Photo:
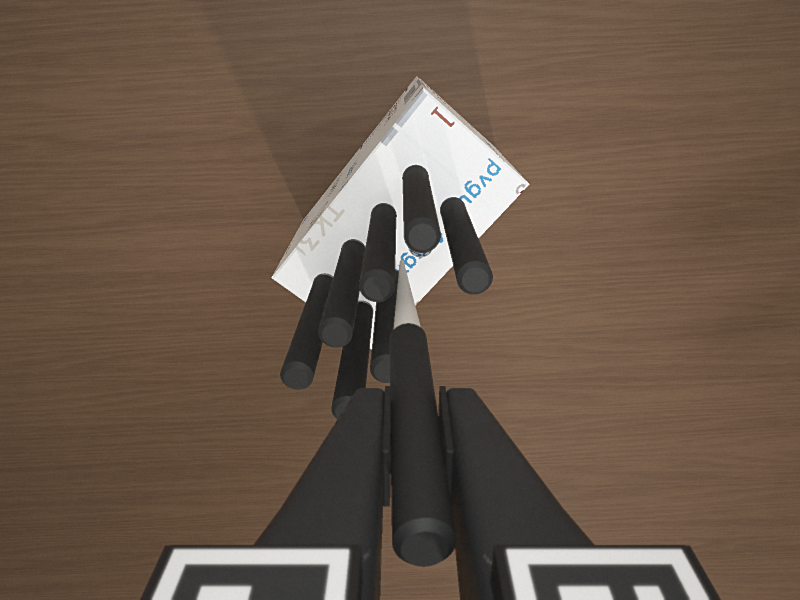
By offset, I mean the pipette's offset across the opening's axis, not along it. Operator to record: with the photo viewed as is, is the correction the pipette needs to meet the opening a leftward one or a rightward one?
Rightward
